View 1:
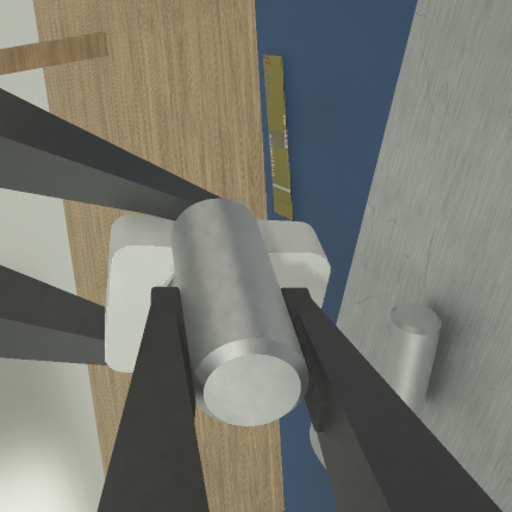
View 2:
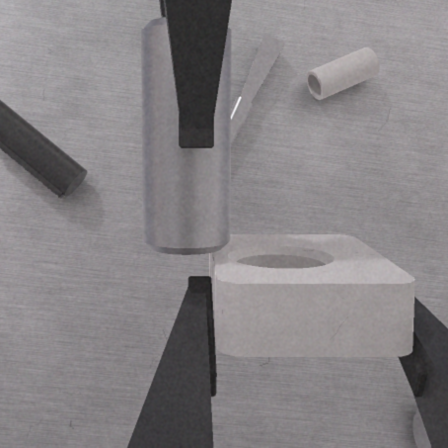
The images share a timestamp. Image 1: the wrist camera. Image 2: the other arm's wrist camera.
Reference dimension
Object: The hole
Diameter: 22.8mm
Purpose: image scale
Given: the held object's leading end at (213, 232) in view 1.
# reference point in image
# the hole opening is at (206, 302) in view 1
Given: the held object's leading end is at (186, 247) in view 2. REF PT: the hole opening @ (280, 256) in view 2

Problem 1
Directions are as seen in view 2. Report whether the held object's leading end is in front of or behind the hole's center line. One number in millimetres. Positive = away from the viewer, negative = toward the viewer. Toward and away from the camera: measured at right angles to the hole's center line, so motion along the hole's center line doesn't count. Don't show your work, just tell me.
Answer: -3.1

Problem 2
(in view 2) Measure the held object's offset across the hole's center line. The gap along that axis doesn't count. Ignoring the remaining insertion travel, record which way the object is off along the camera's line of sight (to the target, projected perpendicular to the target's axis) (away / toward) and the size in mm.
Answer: Toward, 3.1 mm

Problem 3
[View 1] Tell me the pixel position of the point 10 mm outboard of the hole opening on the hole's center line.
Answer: (211, 326)

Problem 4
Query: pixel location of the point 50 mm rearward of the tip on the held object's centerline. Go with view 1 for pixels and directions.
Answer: (247, 371)

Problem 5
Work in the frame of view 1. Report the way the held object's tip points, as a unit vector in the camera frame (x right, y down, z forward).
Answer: [0.01, -0.48, 0.87]

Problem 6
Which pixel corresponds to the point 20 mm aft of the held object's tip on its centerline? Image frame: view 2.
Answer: (186, 167)

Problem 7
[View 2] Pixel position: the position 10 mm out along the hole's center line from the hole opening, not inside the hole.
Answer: (281, 217)

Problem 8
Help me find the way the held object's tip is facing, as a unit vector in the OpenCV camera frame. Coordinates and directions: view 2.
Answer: [0.00, 1.00, 0.09]

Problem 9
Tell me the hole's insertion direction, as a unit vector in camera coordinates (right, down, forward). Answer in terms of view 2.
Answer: [0.00, 1.00, 0.09]

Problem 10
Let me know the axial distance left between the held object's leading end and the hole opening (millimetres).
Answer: 2.6 mm

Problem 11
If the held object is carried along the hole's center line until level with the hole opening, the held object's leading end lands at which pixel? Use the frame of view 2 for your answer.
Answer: (186, 257)

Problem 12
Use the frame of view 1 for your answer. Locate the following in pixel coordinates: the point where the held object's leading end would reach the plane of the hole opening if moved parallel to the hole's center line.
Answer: (212, 227)

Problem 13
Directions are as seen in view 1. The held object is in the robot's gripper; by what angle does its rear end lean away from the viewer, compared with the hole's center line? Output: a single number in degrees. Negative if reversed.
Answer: 0
